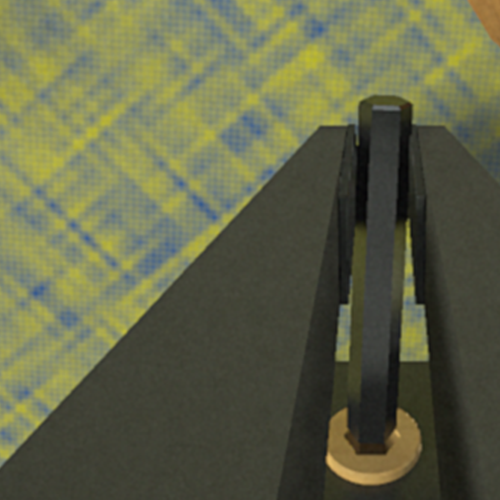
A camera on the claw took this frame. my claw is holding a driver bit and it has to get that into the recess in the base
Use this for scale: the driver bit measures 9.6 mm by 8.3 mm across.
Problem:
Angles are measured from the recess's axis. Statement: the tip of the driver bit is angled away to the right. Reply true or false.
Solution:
false
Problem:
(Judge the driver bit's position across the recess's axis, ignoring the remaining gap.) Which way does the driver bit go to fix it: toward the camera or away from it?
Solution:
Away from the camera, 2 mm.
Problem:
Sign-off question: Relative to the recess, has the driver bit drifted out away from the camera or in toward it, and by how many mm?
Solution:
In toward the camera, 2 mm
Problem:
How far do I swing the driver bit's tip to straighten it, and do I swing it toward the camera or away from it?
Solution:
3°, away from the camera
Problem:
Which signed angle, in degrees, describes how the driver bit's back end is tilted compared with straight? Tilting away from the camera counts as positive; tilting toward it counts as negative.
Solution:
+3°
